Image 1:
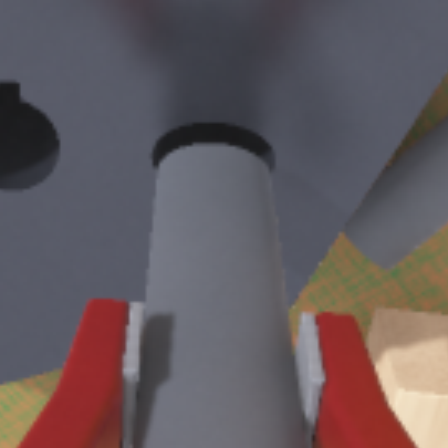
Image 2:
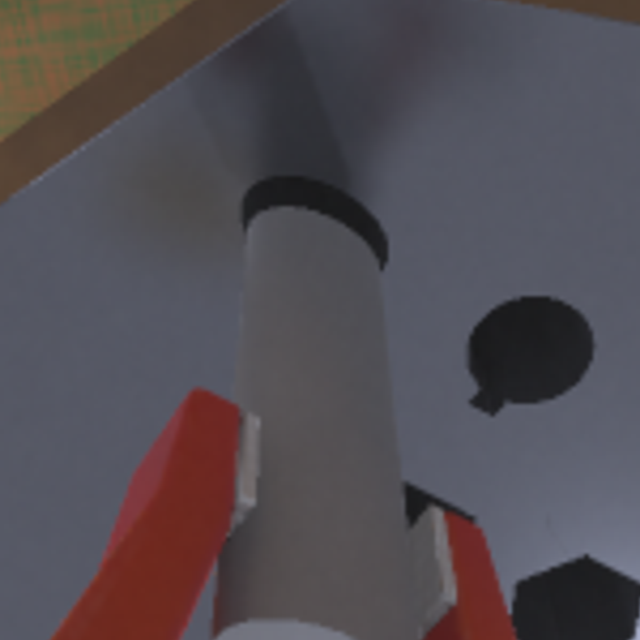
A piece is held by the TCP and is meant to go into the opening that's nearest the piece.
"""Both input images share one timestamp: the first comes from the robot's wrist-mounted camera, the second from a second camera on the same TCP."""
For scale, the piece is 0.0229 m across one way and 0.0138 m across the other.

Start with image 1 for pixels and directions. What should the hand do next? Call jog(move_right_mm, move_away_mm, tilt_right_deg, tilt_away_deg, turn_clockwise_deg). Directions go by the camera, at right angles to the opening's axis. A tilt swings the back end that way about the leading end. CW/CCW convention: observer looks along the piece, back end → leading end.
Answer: jog(0.0, 0.3, 0, 0, 0)
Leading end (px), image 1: (214, 174)
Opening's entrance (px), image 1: (213, 159)
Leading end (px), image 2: (314, 255)
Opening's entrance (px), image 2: (315, 232)
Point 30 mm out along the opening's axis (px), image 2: (316, 332)
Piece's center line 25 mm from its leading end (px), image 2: (315, 342)
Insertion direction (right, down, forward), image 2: [0.00, -0.48, 0.88]
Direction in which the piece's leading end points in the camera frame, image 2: [0.00, -0.48, 0.88]
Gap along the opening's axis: 7.3 mm
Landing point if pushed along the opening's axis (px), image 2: (314, 233)
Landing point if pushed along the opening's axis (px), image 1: (213, 158)
